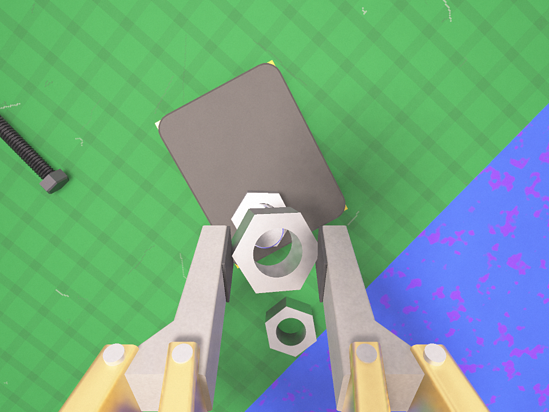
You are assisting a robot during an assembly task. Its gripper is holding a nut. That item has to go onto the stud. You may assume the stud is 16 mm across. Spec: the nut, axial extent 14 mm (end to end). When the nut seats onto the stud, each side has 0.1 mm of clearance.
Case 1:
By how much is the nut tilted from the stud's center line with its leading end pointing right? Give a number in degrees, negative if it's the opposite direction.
-8.0

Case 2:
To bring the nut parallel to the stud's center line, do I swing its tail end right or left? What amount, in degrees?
8.0 degrees left

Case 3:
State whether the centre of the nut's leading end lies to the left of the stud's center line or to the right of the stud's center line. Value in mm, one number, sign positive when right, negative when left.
+1

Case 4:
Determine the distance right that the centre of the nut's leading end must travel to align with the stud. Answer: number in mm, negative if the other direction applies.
-1

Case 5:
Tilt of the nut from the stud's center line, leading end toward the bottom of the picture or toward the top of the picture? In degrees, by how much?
0.6 degrees up
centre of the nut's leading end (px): (269, 243)
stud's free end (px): (265, 230)
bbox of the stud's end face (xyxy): [247, 212, 282, 247]
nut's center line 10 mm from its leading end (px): (275, 250)
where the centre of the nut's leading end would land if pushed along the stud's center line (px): (266, 231)
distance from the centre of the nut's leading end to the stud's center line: 1 mm
